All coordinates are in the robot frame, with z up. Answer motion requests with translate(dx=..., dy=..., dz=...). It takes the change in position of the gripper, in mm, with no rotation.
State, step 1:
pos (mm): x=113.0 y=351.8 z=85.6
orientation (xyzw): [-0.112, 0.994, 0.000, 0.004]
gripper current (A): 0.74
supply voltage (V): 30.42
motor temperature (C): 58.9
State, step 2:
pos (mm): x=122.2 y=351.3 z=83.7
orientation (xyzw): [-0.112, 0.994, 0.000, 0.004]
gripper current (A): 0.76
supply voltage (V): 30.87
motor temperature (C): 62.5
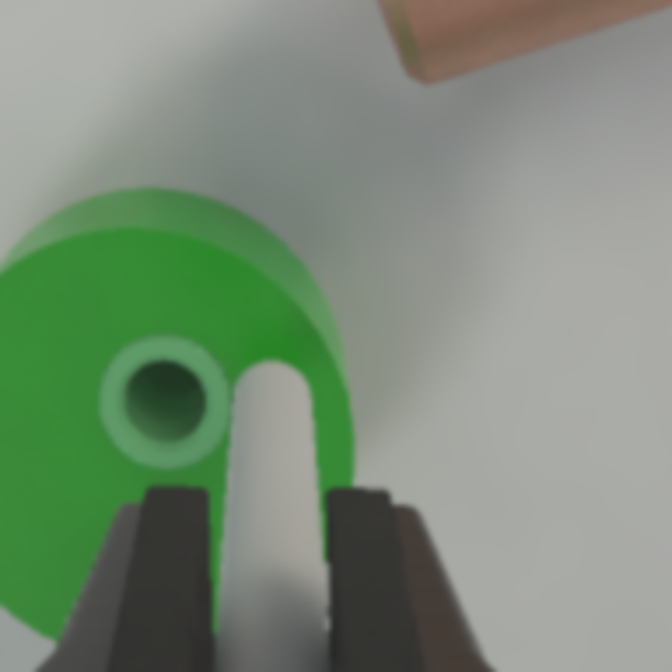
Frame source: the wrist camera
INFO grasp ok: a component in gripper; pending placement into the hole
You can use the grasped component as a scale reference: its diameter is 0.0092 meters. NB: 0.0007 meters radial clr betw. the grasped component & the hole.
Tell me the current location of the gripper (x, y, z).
x=122.2 y=351.3 z=83.7

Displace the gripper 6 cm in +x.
translate(dx=60.0, dy=0.0, dz=0.0)

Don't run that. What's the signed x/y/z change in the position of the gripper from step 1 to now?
x=9.2 y=-0.5 z=-1.9
